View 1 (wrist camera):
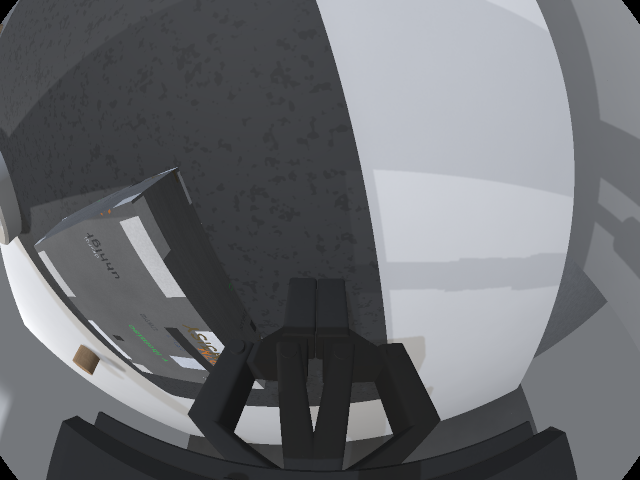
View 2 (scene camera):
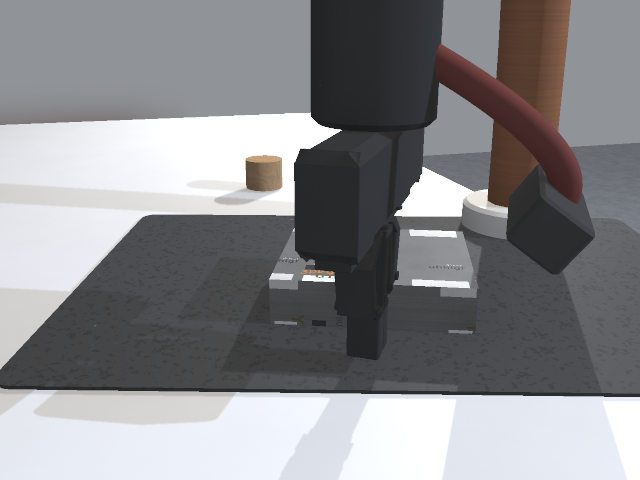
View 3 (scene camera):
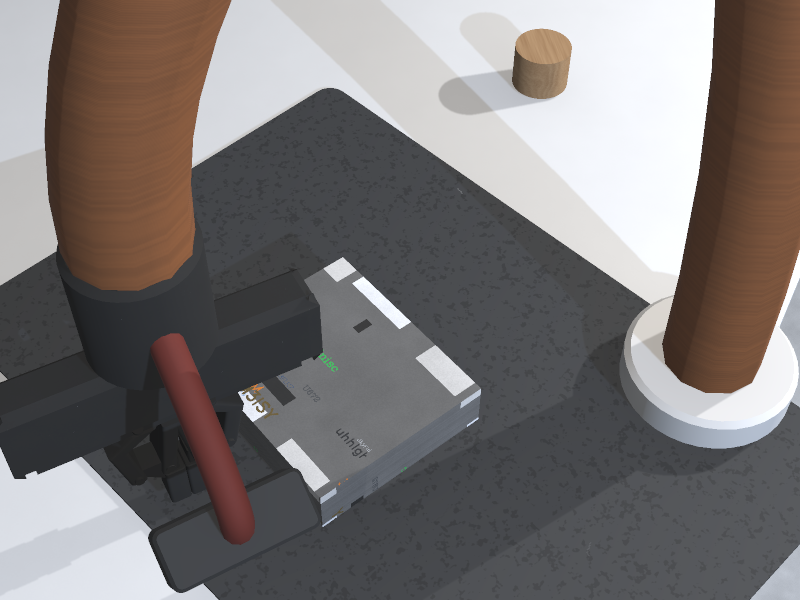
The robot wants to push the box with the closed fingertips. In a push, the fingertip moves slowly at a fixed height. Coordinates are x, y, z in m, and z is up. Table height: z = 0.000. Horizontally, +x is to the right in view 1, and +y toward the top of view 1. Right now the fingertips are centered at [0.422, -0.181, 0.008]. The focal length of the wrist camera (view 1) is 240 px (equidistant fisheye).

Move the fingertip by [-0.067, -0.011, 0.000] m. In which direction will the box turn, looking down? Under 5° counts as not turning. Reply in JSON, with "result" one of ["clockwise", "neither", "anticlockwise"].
{"result": "neither"}

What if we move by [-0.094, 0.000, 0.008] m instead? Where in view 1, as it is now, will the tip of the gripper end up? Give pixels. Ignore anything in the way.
[122, 291]

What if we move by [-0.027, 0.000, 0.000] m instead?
[251, 290]

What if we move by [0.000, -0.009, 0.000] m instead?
[317, 306]
